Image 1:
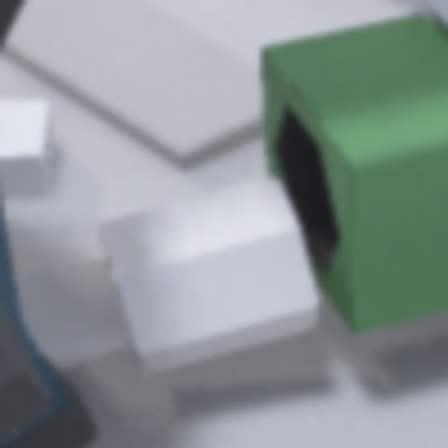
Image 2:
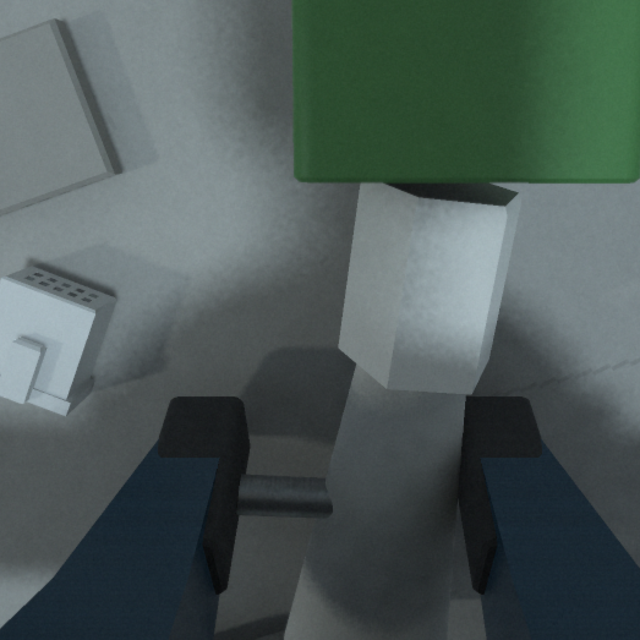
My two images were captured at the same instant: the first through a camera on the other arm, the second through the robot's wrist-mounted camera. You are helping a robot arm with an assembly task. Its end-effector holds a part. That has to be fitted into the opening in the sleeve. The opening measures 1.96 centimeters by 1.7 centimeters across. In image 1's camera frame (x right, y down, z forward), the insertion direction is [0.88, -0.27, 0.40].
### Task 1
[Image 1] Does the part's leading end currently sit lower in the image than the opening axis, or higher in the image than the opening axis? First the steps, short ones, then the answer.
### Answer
Tip at (297, 252), opening at (306, 190)
Gap along the axis ≈ 1.7 mm
Pushed straight in, it lands at (311, 248)
Its miss has a component of 57.9 px toward the bottom of the picture
Scale that way ≈ 8.84 px/mm
Offset = 57.9 / 8.84 = 6.5 mm
So: lower

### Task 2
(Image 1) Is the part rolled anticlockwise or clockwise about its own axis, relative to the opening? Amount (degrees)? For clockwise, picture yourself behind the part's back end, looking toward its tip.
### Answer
clockwise, 7 degrees

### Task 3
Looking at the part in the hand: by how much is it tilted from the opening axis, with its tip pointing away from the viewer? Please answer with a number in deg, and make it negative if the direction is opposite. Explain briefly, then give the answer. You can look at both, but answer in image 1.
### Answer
If it were straight, the part would be seen about 74° from end-on
It's seen about 84° from end-on
Its back end leans 84 - 74 = 10° away from the viewer, so its tip points toward the viewer
So: -10

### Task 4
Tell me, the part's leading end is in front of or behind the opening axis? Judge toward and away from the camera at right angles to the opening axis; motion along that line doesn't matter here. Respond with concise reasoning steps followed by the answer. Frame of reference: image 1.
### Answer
Image 1: tip at (297, 252), opening at (306, 190)
Image 2: tip at (443, 184), opening at (446, 173)
Let g be the gap along the axis, d the offset away from image 1's camera, and s the offset downward in image 1
s ≈ 6.5 mm
In image 1 it looks 2.7 mm out along the axis: 0.96 g + 0.29 d = 2.7
In image 2 it looks -0.2 mm across the axis (right is positive): -0.88 d + 0.47 s = -0.2
Solving: g = 1.7 mm, d = 3.7 mm
So: behind

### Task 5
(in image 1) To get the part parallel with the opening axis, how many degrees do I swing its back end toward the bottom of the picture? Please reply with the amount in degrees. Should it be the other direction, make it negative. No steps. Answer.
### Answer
-2

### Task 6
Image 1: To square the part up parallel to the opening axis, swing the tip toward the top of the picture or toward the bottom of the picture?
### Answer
down
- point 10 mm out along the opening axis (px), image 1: (222, 210)
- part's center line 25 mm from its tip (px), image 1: (82, 311)
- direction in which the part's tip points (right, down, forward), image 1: [0.93, -0.29, 0.23]
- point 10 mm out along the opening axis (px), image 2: (444, 274)
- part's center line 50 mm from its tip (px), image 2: (380, 554)
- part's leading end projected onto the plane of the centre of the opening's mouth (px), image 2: (443, 169)

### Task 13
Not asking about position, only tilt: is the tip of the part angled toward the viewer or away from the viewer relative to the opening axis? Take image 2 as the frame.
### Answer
toward

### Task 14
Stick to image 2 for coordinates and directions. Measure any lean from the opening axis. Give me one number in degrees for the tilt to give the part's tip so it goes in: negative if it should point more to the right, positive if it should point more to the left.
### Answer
+8°

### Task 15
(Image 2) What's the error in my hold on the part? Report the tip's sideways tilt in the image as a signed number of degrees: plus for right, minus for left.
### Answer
8°
